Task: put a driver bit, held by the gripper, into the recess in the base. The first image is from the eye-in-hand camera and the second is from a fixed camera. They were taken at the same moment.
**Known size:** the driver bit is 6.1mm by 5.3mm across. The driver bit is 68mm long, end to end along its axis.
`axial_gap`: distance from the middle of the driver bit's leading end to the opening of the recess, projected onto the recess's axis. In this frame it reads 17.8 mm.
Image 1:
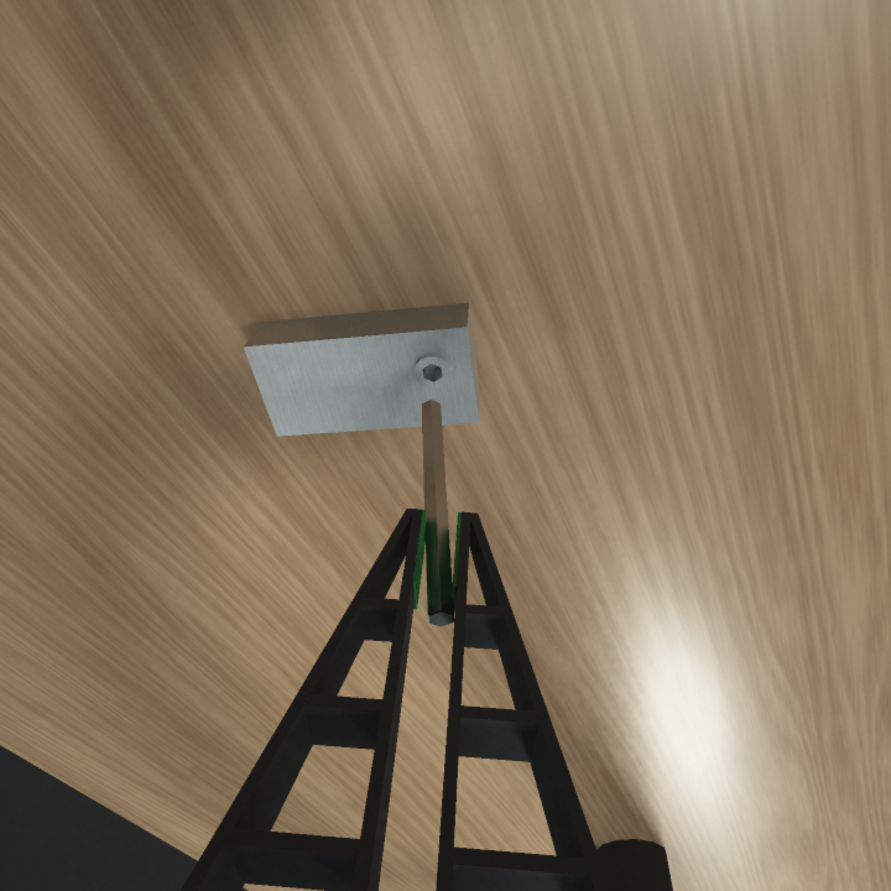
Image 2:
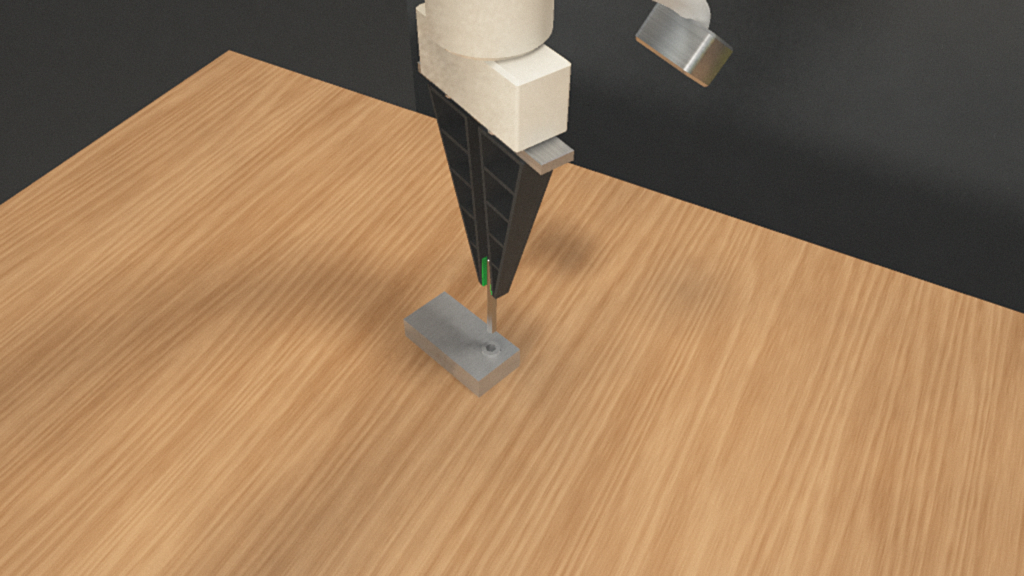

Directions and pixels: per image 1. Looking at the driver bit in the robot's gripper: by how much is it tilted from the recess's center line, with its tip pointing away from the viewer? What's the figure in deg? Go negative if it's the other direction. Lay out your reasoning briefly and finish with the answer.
If it were straight, the driver bit would be seen about 36° from end-on
It's seen about 39° from end-on
Its tail end leans 39 - 36 = 3° away from the viewer, so its tip points toward the viewer
Answer: -3

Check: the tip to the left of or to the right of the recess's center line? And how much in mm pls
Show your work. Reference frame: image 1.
Tip at (431, 407), recess at (432, 373)
Gap along the axis ≈ 17.8 mm
Pushed straight in, it lands at (436, 373)
Its miss has a component of 3.5 px to the right
Scale that way ≈ 3.3 px/mm
Offset = 3.5 / 3.3 = 1.1 mm
Answer: Right, 1.1 mm

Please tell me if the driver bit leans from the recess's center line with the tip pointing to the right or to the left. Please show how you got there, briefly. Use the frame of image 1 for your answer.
Tip at (431, 407)
50 mm back along its center line: (437, 547)
If it were straight, that would be at (411, 538)
The difference has a component of 27.4 px to the right
At about 4.52 px/mm, that's 27.4 / 4.52 = 6.1 mm
Its tail end leans asin(6.1 / 50) = 7° that way, so its tip points to the left
Answer: Left

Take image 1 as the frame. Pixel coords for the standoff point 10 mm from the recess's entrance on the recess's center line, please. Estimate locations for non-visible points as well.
(429, 391)

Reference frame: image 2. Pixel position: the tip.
(491, 329)

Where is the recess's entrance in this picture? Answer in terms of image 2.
(490, 347)

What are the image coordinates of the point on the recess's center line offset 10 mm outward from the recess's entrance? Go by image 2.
(490, 337)

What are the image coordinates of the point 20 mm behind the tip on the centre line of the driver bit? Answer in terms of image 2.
(491, 310)

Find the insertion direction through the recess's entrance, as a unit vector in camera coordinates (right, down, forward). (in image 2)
[-0.01, 0.69, 0.72]

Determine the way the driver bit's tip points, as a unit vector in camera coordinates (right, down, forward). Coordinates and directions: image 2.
[-0.03, 0.59, 0.80]

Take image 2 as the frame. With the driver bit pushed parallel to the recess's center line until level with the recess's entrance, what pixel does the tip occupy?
(491, 349)
